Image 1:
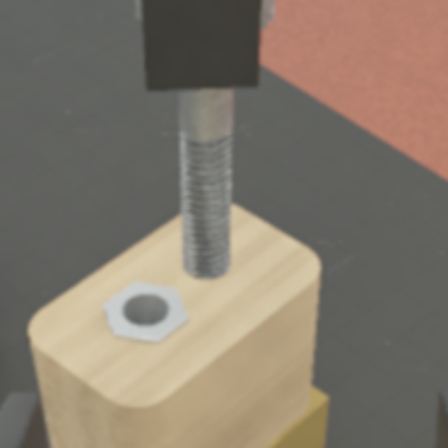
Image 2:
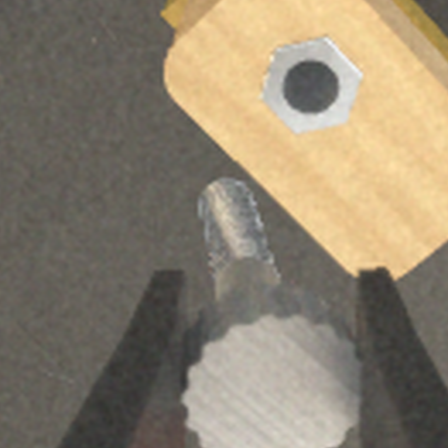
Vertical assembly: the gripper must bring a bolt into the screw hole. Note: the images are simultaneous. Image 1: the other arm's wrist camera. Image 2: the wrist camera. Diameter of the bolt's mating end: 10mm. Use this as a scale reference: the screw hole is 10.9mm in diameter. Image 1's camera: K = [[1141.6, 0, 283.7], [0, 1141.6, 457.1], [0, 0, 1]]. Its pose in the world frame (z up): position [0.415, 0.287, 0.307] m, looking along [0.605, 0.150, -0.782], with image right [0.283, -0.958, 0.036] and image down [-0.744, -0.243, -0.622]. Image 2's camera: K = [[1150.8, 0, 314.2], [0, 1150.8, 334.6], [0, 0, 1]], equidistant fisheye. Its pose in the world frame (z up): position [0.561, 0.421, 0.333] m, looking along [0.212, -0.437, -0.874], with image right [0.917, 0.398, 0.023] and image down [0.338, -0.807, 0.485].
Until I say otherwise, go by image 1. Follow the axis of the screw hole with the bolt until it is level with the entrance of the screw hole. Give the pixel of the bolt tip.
[208, 354]
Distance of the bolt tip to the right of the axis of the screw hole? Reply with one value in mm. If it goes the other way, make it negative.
14
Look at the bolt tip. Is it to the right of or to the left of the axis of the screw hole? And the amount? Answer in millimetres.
right, 14 mm
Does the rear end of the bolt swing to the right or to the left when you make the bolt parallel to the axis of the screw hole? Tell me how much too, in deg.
left, 1°
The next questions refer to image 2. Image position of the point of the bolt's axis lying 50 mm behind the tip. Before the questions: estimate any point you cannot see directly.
[264, 351]
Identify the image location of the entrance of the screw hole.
[310, 87]
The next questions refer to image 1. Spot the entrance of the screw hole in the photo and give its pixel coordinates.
[145, 309]
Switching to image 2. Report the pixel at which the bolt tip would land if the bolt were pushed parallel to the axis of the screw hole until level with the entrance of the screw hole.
[231, 153]
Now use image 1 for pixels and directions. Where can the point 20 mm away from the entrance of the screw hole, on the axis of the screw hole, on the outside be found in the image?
[140, 242]
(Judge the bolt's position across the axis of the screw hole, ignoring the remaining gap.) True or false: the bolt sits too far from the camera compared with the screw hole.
False
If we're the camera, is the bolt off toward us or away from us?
toward us
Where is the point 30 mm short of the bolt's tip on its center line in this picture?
[206, 131]
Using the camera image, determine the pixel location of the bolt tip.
[206, 268]
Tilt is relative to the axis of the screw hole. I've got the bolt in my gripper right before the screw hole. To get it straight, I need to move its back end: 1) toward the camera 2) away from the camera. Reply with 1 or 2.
1
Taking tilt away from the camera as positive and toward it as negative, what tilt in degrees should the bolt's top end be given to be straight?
-9°
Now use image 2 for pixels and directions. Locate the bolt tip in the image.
[225, 203]
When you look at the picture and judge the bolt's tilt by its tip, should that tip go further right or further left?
The tip should go further right.
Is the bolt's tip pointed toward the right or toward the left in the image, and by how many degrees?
Toward the left, 9°
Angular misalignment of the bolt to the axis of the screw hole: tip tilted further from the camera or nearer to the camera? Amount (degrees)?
nearer, 1°
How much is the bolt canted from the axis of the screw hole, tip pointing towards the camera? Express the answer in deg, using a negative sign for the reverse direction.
1
